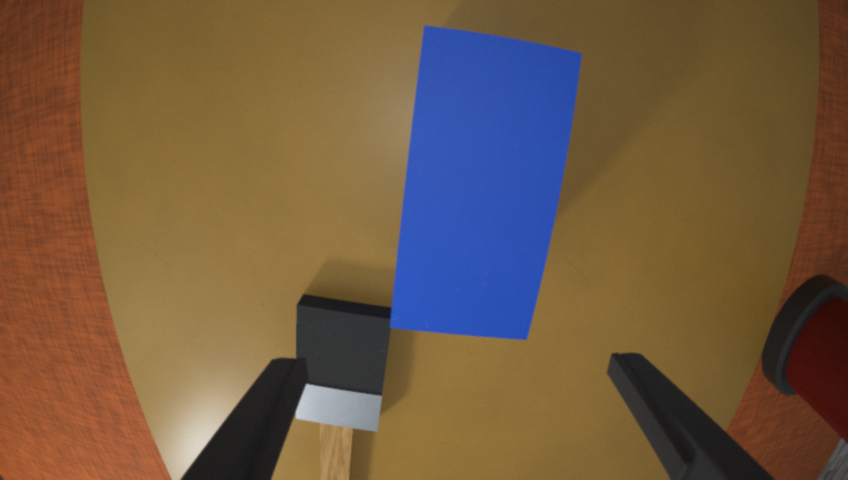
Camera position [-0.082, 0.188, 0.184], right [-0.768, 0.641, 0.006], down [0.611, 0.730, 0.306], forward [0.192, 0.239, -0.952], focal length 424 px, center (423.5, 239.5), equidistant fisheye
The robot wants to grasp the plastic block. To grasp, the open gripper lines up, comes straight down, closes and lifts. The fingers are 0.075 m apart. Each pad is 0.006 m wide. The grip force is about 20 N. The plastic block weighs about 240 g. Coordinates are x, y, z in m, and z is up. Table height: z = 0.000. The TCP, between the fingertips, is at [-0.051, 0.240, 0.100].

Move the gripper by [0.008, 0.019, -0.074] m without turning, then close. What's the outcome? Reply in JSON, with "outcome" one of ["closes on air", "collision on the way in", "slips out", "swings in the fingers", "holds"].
{"outcome": "slips out"}

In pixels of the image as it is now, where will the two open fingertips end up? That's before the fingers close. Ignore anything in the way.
[370, 306] and [547, 304]
